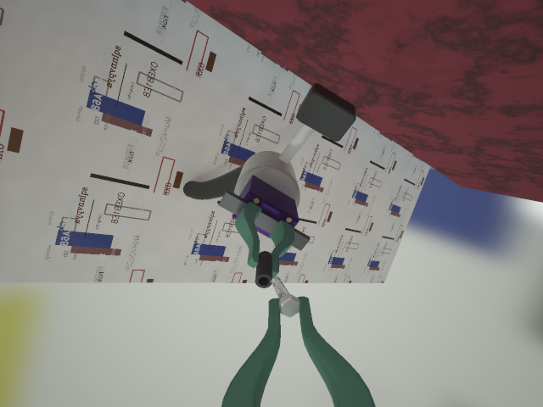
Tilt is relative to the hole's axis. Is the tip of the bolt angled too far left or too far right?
Too far left

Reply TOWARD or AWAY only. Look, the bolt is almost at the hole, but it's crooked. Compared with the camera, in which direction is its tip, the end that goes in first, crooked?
AWAY

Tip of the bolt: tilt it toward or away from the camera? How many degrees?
Toward, 16.4°

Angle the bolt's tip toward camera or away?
toward

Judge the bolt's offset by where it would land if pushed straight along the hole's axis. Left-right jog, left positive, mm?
7.1 mm

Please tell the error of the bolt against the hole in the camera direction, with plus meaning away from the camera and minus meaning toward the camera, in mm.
-1.2 mm
